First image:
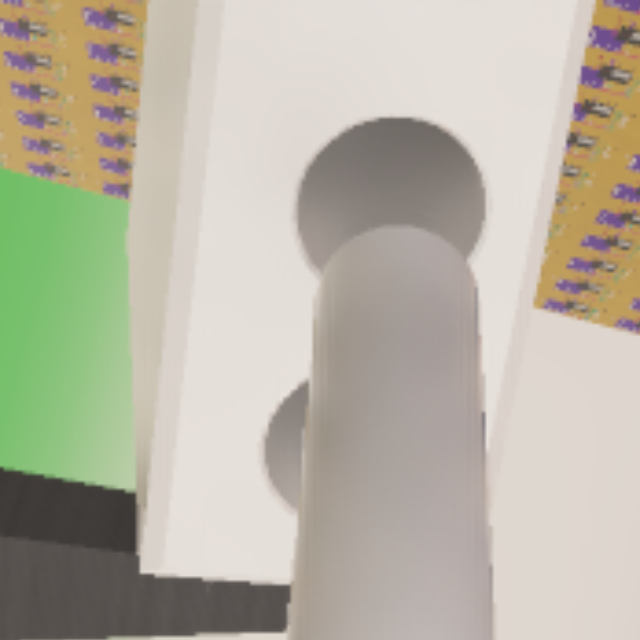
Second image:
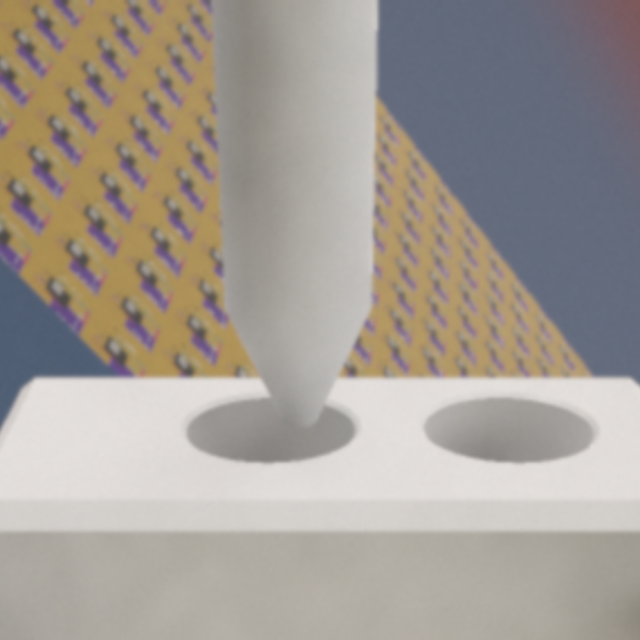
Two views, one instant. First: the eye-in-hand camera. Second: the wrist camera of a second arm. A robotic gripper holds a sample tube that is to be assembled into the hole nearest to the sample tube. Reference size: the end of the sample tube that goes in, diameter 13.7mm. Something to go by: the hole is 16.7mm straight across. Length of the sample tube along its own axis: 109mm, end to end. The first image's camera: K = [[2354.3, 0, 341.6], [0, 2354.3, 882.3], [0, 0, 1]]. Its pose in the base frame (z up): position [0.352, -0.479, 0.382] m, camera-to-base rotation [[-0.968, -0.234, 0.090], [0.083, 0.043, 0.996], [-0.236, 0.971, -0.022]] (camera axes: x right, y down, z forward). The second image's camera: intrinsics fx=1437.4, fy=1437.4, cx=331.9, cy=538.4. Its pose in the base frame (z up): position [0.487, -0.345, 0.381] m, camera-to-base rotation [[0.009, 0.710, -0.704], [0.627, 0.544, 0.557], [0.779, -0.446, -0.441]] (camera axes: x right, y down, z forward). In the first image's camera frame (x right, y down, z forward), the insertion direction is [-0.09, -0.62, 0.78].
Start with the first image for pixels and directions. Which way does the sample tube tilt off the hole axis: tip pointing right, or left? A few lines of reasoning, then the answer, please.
Tip at [398, 245]
50 mm back along its center line: [393, 525]
If it were straight, that would be at [471, 533]
The difference has a component of 73.9 px left
At about 14.08 px/mm, that's 73.9 / 14.08 = 5.2 mm
Its back end leans asin(5.2 / 50) = 6° that way, so its tip points right
Answer: right

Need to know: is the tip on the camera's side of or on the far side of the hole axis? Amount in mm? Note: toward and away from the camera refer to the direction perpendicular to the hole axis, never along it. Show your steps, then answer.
The first image: tip at [398, 245], hole at [392, 212]
The second image: tip at [299, 418], hole at [270, 425]
Let g be the gap along the axis, d the offset away from the first image's camera, and s the offset to the right in the first image
s ≈ -0.2 mm
In the first image it looks 2.8 mm out along the axis: 0.4 g + 0.92 d = 2.8
In the second image it looks 0.6 mm out along the axis: 0.92 g + 0.13 d + 0.37 s = 0.6
Solving: g = 0.3 mm, d = 2.9 mm
Answer: 2.9 mm to the far side

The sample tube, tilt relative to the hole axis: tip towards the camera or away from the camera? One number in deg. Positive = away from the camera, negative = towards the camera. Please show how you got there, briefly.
Tip at [398, 245]
50 mm back along its center line: [393, 525]
If it were straight, that would be at [471, 533]
The difference has a component of 25.5 px towards the camera
At about 12.17 px/mm, that's 25.5 / 12.17 = 2.1 mm
Its back end leans asin(2.1 / 50) = 2° that way, so its tip points away from the camera
Answer: +2
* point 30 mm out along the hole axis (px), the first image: [431, 367]
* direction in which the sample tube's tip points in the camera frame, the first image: [0.03, -0.61, 0.79]
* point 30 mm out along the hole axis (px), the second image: [264, 112]
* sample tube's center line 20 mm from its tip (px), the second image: [297, 226]
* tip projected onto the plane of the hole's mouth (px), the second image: [299, 421]
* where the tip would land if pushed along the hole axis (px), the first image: [397, 244]

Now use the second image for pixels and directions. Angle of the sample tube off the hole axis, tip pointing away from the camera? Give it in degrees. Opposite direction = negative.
+6

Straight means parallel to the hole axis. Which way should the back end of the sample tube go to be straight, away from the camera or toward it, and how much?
Away from the camera, 6 degrees.
